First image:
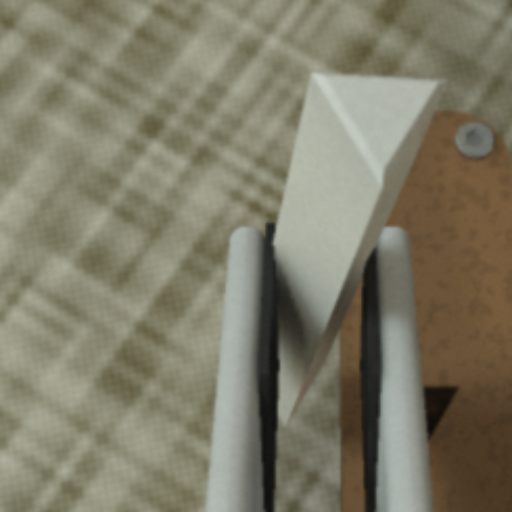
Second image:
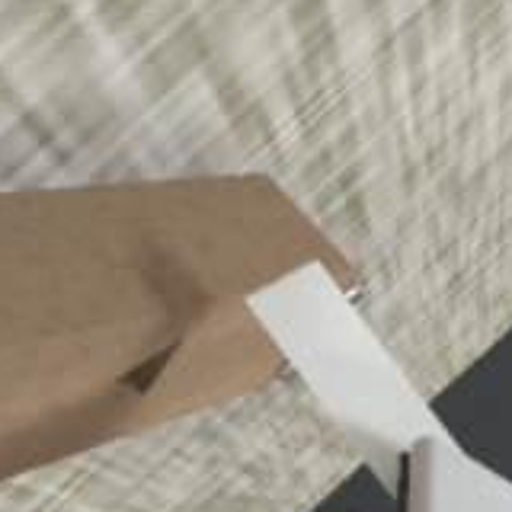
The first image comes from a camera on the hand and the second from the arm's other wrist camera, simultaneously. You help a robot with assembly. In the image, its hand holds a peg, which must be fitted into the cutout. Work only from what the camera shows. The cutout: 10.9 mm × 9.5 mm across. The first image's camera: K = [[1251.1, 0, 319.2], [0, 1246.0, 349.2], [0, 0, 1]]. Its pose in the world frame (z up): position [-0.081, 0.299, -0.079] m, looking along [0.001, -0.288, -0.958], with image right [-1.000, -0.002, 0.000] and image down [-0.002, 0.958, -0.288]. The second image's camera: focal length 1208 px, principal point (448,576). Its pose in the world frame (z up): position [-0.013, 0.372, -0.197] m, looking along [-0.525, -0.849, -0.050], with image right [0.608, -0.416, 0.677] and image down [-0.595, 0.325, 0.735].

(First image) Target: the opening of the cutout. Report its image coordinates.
(421,408)
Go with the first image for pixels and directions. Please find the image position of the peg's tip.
(285,383)
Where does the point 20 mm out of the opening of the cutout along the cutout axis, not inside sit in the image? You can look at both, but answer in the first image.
(433,368)
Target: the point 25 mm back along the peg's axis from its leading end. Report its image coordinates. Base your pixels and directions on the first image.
(305,327)
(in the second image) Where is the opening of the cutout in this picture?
(149,370)
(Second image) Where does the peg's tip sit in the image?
(271,288)
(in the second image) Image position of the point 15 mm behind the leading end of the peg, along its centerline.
(352,396)
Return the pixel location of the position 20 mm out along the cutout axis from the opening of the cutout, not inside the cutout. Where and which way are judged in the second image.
(261,493)
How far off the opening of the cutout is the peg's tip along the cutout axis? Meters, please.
0.005 m
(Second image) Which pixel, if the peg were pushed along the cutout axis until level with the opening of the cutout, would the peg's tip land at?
(239,253)
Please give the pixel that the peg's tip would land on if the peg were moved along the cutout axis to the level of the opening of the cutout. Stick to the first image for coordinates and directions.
(286,393)
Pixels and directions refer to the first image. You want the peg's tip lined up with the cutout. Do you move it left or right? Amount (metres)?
0.019 m right
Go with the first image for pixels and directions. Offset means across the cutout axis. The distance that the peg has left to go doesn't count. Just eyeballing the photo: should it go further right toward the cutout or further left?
It should go further right.
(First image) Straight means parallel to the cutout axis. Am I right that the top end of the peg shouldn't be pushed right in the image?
Yes
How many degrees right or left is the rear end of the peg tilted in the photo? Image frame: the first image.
7° right.
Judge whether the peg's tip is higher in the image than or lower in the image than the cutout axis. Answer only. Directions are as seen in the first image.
Higher
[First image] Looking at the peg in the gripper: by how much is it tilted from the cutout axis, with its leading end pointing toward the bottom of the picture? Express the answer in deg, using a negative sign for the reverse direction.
0
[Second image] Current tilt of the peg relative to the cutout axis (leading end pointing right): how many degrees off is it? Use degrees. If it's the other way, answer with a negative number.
6
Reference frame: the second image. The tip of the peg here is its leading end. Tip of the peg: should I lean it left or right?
Left.
